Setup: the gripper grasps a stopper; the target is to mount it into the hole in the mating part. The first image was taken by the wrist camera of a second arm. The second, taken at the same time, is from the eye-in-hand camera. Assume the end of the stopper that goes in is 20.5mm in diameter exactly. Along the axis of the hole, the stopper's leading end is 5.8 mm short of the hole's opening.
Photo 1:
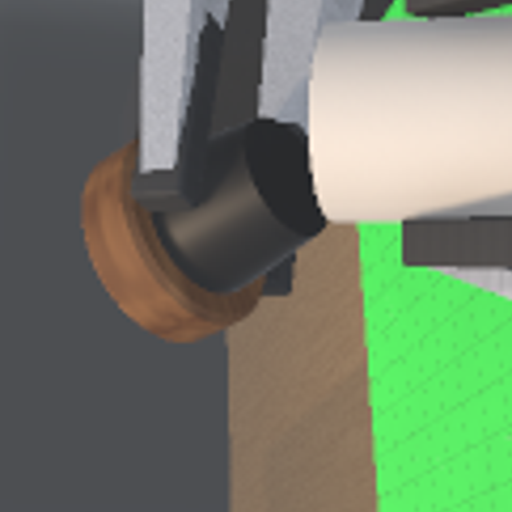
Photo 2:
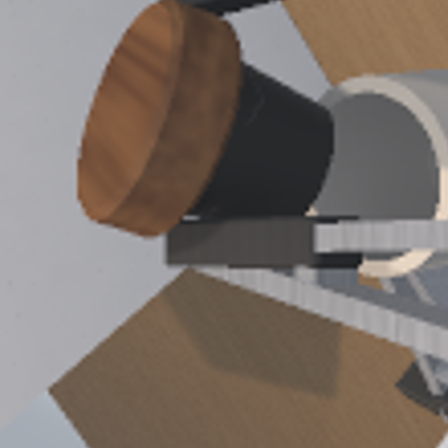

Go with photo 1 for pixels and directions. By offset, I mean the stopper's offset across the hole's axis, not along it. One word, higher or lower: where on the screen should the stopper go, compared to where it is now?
higher
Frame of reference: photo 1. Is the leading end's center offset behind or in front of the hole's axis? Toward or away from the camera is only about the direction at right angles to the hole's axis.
In front
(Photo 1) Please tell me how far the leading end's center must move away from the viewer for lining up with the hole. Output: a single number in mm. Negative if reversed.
0.9
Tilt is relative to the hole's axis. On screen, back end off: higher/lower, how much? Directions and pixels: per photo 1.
Lower, 25°
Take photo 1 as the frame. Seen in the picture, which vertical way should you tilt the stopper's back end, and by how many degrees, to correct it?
Up, 25°
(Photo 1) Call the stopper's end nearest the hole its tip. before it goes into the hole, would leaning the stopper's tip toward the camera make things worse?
yes
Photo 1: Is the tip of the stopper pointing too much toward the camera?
Yes
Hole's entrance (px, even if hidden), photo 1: (333, 122)
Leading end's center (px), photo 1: (287, 176)
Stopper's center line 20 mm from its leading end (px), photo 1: (177, 235)
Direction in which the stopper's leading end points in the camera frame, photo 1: [0.73, -0.40, -0.55]
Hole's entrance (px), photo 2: (369, 177)
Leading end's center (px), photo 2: (296, 168)
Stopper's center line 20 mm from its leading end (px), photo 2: (154, 119)
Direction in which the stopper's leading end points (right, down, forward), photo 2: [0.93, 0.30, 0.22]
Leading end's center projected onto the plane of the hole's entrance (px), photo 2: (329, 163)
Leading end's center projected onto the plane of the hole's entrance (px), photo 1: (331, 175)
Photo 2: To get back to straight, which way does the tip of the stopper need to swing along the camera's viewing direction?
Away from the camera
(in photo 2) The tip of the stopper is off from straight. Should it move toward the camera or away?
away
